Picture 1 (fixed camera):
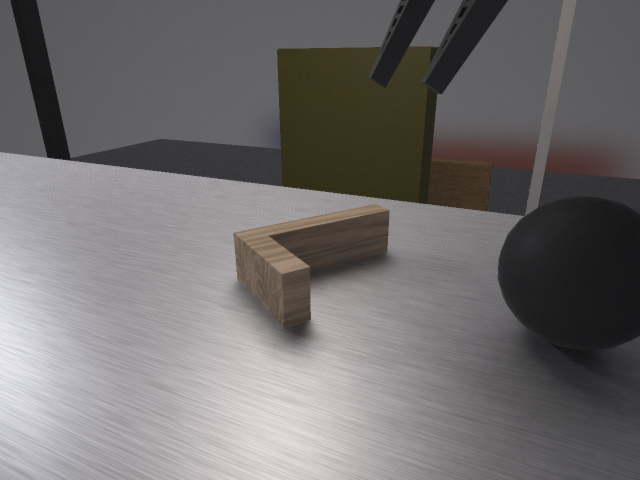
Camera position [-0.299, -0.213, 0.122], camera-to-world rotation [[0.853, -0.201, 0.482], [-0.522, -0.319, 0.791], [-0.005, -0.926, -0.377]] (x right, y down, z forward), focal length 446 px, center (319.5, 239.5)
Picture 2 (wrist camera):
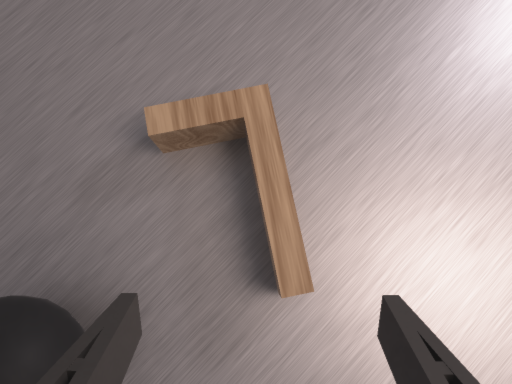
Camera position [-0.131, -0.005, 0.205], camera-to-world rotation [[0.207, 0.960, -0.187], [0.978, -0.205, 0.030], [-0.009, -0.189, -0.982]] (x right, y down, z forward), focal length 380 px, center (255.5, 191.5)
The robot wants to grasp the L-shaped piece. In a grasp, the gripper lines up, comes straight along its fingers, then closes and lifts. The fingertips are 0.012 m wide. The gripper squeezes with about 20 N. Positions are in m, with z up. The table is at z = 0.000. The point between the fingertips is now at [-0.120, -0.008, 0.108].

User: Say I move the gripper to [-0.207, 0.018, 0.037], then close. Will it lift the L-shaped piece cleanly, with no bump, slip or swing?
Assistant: No.
